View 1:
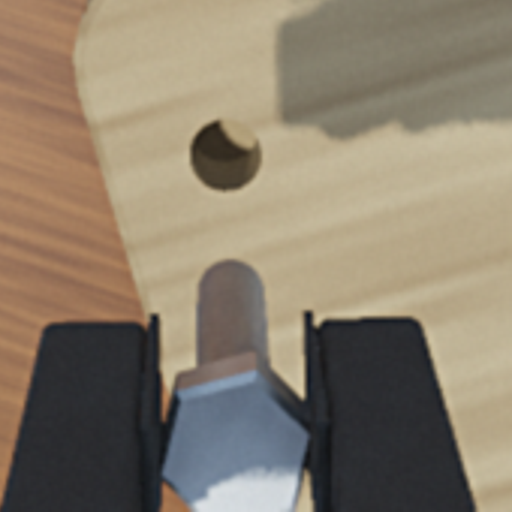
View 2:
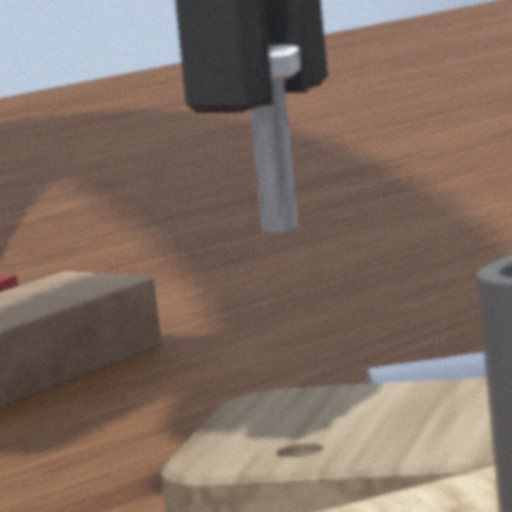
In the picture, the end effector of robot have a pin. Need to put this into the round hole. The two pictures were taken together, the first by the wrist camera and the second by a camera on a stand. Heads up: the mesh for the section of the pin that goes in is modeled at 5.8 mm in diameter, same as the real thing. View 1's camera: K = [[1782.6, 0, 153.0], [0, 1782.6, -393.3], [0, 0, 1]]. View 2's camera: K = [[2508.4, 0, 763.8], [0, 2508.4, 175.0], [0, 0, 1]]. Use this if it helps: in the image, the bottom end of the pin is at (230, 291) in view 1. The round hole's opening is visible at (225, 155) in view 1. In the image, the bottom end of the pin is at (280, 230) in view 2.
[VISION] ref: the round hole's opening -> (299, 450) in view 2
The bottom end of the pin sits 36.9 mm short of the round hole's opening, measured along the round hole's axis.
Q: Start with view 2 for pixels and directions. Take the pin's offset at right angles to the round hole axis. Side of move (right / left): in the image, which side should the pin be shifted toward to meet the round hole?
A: Left

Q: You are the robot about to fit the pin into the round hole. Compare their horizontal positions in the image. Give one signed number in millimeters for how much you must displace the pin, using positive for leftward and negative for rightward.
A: +0.6 mm

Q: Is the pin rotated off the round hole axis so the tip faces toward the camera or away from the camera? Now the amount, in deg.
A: Away, 1 degree
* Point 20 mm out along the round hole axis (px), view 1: (227, 217)
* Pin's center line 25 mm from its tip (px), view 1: (234, 426)
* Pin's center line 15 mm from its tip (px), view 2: (271, 138)
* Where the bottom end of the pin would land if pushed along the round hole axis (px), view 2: (303, 450)
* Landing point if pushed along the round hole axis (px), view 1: (226, 162)
